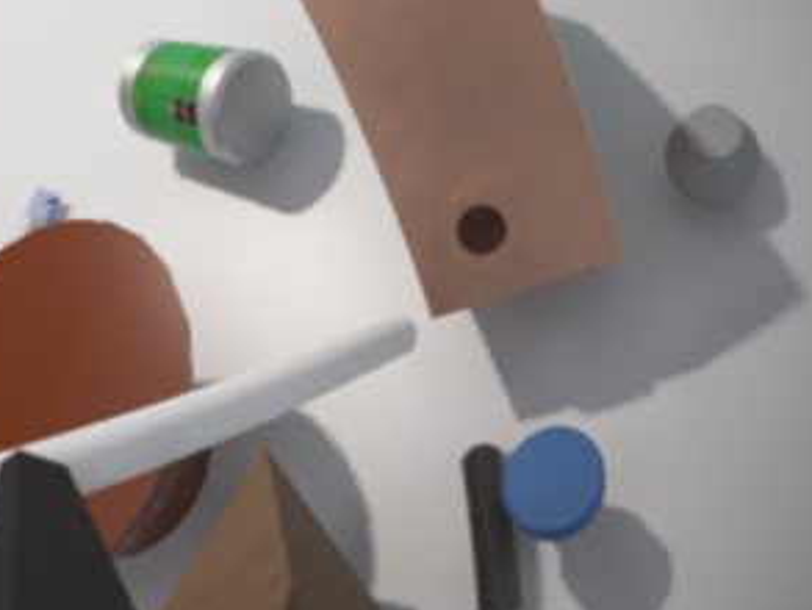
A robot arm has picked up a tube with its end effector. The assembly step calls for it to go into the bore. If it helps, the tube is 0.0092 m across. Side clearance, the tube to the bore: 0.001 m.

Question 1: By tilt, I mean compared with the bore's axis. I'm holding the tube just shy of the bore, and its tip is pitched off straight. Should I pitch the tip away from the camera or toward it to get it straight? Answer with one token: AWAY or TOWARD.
TOWARD
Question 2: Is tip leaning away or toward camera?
away
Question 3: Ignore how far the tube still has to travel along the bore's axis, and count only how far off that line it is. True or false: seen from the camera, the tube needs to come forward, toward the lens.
True
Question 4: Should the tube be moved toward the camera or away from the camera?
toward the camera
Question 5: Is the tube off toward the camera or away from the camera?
away from the camera
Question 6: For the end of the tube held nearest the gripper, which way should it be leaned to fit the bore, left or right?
right
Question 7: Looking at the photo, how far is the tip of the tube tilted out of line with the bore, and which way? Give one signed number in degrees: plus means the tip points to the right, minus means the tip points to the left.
26°
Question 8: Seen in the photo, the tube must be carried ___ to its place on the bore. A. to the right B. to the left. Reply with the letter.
A
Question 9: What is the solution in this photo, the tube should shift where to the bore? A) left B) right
B
